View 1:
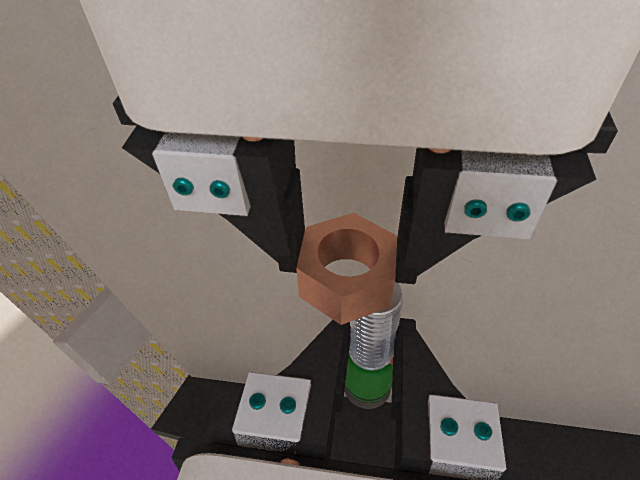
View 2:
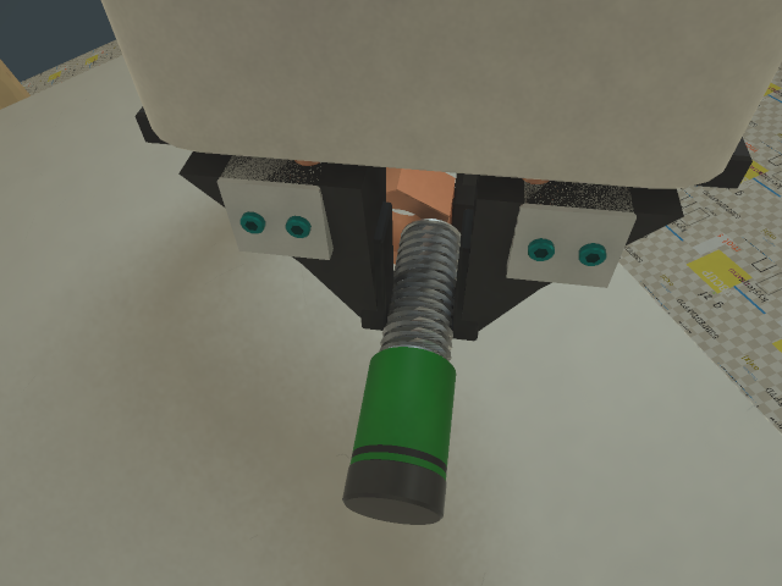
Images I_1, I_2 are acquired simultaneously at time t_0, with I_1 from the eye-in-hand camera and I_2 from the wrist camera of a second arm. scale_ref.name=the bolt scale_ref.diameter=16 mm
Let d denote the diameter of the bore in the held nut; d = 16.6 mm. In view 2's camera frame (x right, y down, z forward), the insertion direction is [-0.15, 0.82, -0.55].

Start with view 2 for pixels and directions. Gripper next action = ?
Move the held nut 9 mm to the right and 2 mm toward the viewer. Then push it straight on.

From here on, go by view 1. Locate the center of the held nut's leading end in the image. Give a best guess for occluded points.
(346, 281)

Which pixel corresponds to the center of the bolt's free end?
(376, 291)

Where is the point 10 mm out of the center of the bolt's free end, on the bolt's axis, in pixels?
(378, 270)

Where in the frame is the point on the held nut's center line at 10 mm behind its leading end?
(347, 259)

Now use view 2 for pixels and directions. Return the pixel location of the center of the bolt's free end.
(431, 238)

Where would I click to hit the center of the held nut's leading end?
(398, 231)

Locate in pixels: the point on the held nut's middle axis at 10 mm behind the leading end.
(404, 203)

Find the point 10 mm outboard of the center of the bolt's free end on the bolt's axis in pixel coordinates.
(435, 208)

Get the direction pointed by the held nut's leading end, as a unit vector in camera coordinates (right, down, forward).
[-0.17, 0.81, -0.56]

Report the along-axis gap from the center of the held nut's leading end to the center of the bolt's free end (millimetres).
2 mm

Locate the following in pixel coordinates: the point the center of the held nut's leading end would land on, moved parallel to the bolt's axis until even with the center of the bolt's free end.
(396, 237)

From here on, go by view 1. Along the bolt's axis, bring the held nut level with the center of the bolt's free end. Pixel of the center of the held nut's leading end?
(346, 285)

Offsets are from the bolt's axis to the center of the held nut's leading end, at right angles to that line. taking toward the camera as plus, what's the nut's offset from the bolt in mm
-1 mm

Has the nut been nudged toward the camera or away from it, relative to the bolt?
Away from it
